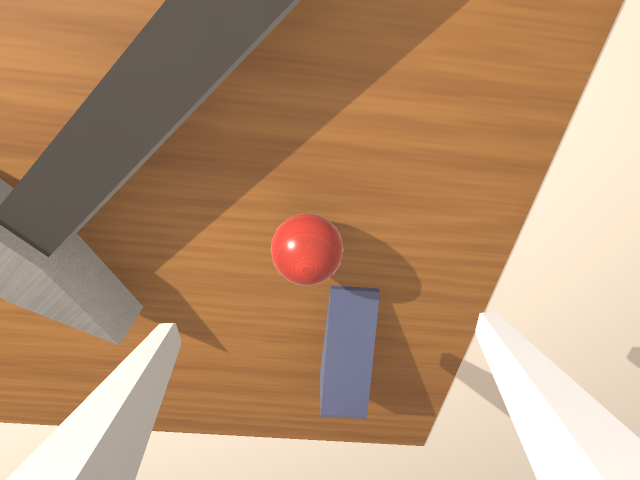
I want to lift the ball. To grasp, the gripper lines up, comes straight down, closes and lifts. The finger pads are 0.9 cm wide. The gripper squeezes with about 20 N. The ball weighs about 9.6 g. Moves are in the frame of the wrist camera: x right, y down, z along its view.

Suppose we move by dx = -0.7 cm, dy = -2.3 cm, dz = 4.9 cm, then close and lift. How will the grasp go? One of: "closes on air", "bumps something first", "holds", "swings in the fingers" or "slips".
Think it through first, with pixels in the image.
Open fingertips: (206, 251) and (412, 244)
Their height above the table: 1.2 cm
Way in: clear.
The fingers overlap it by 1.9 cm from their tips.
Width at the pads: 3.0 cm
Once gripped, the pads press on it head-on.
Weight: about 9.6 g
Center of mass: (307, 249), 0.1 cm horizontally from the middle of where it's gripped
The pads can hold that.
Answer: holds
